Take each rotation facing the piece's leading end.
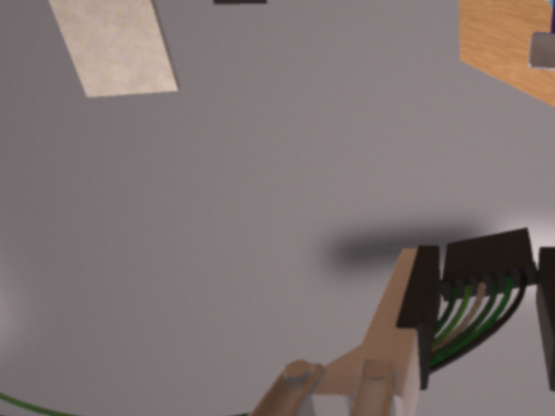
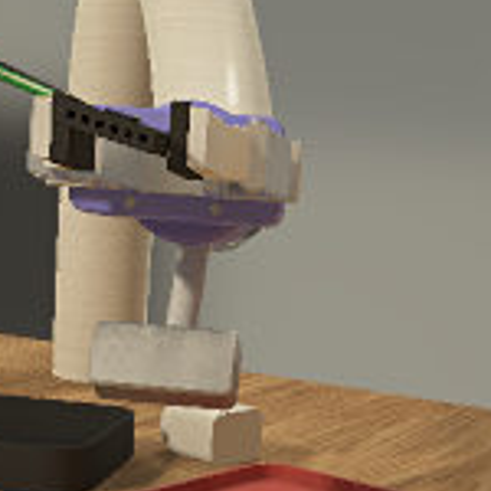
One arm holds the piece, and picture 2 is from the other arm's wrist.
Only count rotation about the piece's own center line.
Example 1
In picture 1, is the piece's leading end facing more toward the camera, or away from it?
Away
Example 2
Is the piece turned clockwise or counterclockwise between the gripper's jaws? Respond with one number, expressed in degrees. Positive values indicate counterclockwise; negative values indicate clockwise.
-14
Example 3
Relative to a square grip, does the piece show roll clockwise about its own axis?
Yes
